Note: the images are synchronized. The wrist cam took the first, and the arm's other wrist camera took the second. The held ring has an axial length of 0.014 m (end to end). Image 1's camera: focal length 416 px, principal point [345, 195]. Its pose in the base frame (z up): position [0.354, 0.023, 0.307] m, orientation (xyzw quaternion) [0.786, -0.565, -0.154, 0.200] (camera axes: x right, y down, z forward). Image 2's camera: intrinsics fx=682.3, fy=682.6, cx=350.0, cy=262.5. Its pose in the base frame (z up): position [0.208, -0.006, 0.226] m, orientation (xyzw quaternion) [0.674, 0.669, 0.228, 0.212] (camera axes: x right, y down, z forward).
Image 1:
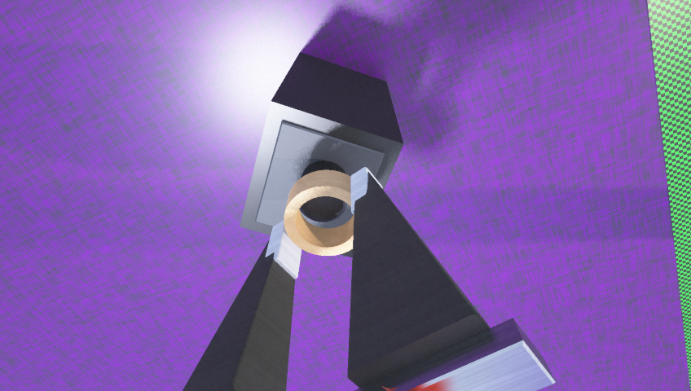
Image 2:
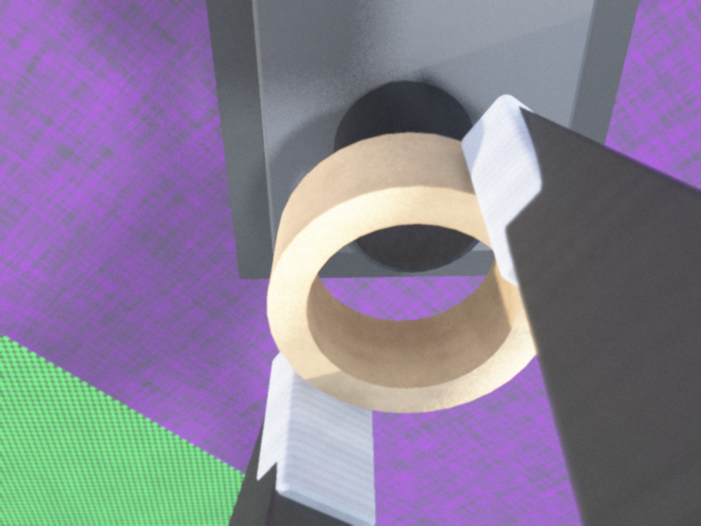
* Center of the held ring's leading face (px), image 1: [327, 204]
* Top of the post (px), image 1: [321, 202]
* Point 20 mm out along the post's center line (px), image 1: [318, 227]
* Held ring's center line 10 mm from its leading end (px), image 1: [326, 217]
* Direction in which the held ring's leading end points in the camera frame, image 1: [0.00, -0.51, 0.86]
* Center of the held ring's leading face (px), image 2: [403, 249]
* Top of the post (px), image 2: [416, 215]
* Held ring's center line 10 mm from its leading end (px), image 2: [408, 293]
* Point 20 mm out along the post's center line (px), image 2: [434, 306]
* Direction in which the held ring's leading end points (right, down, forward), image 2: [0.00, -0.57, 0.82]
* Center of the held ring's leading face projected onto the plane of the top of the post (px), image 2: [401, 230]
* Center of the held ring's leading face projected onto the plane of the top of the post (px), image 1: [328, 199]

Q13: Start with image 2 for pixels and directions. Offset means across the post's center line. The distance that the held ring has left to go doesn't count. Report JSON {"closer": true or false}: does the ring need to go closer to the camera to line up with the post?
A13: {"closer": true}

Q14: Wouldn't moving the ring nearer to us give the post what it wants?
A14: Yes

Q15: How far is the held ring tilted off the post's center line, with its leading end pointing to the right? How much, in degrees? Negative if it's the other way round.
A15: 1

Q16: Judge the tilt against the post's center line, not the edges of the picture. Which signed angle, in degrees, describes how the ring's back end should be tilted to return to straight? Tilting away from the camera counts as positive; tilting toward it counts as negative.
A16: +2°
